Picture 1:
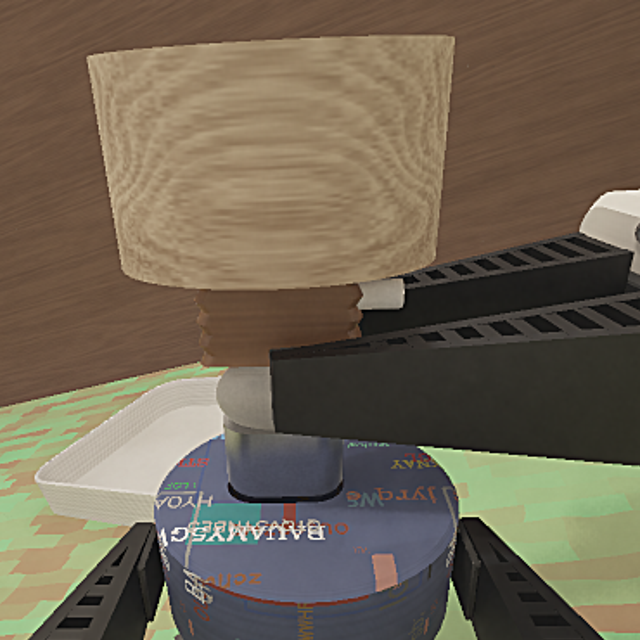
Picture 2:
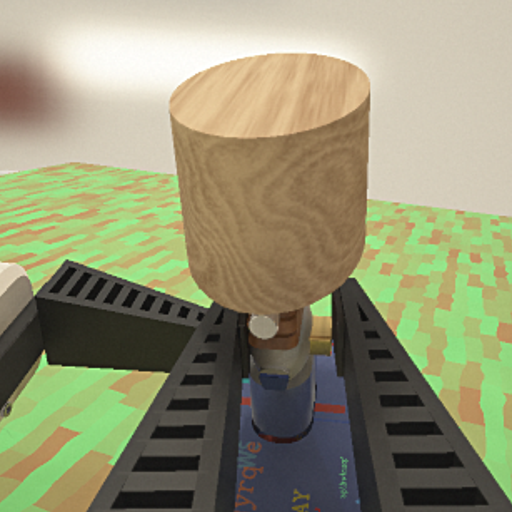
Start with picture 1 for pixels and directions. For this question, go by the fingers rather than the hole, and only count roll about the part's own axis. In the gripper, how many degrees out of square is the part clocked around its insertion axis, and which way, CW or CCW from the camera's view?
8° CW
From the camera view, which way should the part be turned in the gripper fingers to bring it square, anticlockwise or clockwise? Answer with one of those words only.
anticlockwise
